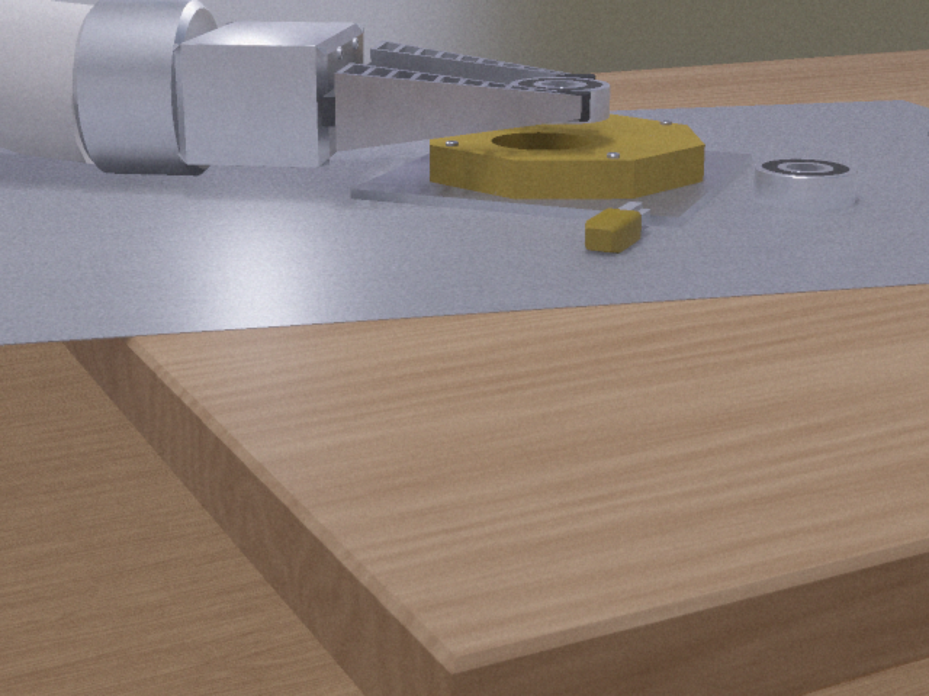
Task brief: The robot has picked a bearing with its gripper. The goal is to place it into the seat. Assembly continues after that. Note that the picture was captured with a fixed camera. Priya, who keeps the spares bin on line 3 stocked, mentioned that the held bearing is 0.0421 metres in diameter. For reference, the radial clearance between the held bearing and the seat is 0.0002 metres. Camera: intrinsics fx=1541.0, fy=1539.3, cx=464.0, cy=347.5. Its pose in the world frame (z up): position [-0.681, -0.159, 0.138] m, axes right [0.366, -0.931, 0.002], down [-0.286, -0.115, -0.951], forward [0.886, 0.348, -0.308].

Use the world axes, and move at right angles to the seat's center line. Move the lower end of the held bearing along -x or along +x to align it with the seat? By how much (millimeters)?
-x, 1 mm

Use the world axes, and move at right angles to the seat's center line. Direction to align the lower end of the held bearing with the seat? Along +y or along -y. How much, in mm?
+y, 8 mm

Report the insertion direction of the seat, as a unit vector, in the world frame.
[0.00, 0.00, -1.00]

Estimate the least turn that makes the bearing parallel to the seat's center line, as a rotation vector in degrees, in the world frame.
[0, 0, 0]

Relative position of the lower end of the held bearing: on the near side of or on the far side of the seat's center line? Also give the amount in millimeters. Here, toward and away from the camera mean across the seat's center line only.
Hard to tell from this view: somewhere between 8 mm to the near side and 6 mm to the far side. I'd look again from closer, or from another side.

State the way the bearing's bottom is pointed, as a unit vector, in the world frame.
[0.00, 0.00, -1.00]
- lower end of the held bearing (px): (559, 115)
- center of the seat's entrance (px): (540, 141)
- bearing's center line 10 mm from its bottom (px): (560, 92)
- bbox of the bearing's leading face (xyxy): [509, 107, 609, 124]
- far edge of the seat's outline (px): (541, 132)
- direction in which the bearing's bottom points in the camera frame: [0.00, 0.95, 0.31]
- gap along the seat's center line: 11 mm
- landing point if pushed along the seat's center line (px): (559, 142)
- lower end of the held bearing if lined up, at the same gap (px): (541, 114)
